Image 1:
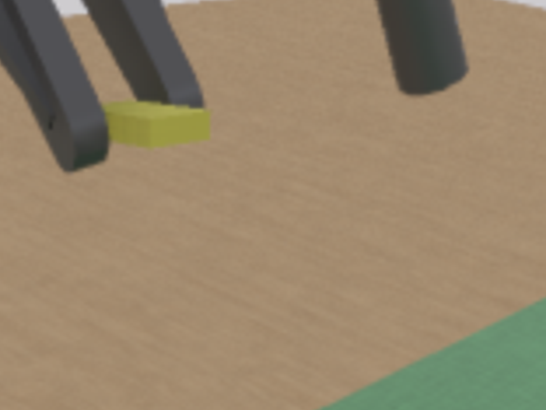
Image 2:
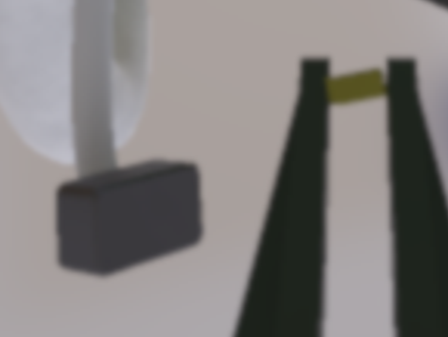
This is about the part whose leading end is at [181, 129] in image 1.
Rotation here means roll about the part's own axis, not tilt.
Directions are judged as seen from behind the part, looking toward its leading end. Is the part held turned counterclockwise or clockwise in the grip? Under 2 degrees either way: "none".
Counterclockwise

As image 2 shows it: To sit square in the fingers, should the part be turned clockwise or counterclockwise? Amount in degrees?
10.7 degrees clockwise

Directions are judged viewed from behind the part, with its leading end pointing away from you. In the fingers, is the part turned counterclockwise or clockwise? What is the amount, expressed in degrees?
10.7 degrees counterclockwise
